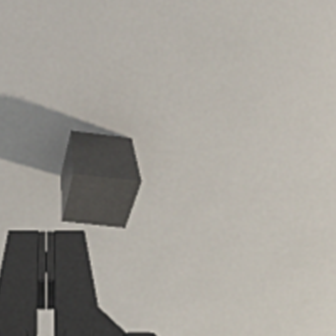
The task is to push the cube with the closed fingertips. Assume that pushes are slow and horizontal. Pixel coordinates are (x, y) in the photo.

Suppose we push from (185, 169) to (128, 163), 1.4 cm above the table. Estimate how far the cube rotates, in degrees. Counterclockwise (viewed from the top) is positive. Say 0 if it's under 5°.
27
